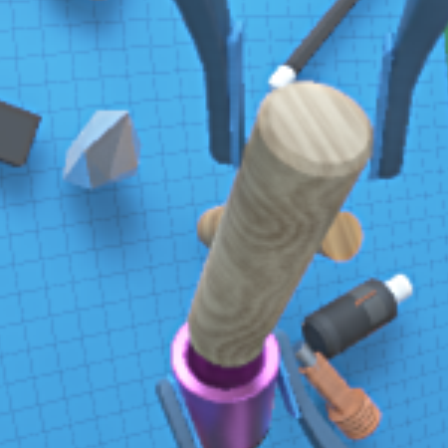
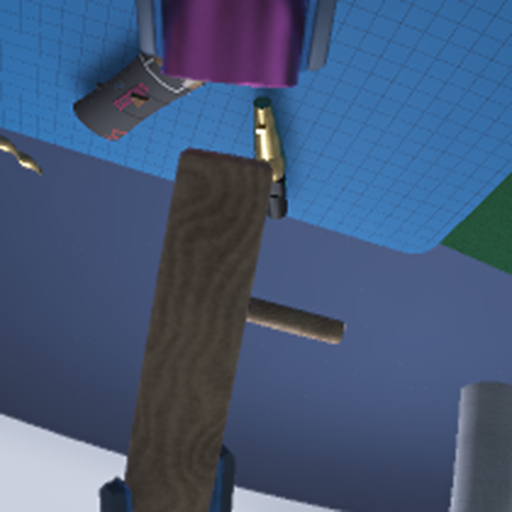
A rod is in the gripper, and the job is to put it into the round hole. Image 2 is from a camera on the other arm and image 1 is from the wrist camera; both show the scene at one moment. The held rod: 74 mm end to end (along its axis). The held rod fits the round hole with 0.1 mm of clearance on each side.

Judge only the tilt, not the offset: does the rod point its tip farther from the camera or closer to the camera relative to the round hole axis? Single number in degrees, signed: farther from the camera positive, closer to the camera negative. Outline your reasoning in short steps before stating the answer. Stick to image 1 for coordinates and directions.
Tip at (226, 330)
50 mm back along its center line: (280, 207)
If it were straight, that would be at (232, 173)
The difference has a component of 27.2 px closer to the camera
At about 4.23 px/mm, that's 27.2 / 4.23 = 6.4 mm
Its back end leans asin(6.4 / 50) = 7° that way, so its tip points farther from the camera
Answer: +7
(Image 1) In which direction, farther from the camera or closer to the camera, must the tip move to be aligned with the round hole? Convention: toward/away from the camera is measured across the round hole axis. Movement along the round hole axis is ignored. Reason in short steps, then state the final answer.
Image 1: tip at (226, 330), round hole at (225, 353)
Image 2: tip at (228, 155), round hole at (229, 79)
Let g be the gap along the axis, d the offset away from image 1's camera, and s the offset to the right in image 1
s ≈ 0.0 mm
In image 1 it looks 5.1 mm out along the axis: 0.52 g + 0.85 d = 5.1
In image 2 it looks 14.2 mm out along the axis: 1.0 g - 0.05 d + 0.03 s = 14.2
Solving: g = 14.1 mm, d = -2.6 mm
Answer: farther
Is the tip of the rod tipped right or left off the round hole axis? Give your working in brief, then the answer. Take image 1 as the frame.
Tip at (226, 330)
50 mm back along its center line: (280, 207)
If it were straight, that would be at (232, 173)
The difference has a component of 49.1 px right
At about 5.78 px/mm, that's 49.1 / 5.78 = 8.5 mm
Its back end leans asin(8.5 / 50) = 10° that way, so its tip points left
Answer: left
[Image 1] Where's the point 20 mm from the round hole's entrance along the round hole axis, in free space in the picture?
(226, 305)
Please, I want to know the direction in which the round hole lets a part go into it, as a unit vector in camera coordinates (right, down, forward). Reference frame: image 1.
[-0.12, 0.55, 0.83]
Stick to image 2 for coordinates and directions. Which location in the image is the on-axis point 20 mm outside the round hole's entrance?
(219, 182)
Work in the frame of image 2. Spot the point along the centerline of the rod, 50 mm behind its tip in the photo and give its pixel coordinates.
(182, 405)
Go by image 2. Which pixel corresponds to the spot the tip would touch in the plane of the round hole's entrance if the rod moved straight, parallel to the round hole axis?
(235, 81)
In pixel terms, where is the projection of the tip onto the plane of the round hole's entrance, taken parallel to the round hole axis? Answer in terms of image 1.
(225, 363)
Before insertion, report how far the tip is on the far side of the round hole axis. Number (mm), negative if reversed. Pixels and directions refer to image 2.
-2.4
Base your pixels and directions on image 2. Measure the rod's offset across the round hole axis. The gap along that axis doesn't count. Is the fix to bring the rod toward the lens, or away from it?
Away from the lens, 2.4 mm.
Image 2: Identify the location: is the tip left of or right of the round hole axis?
right
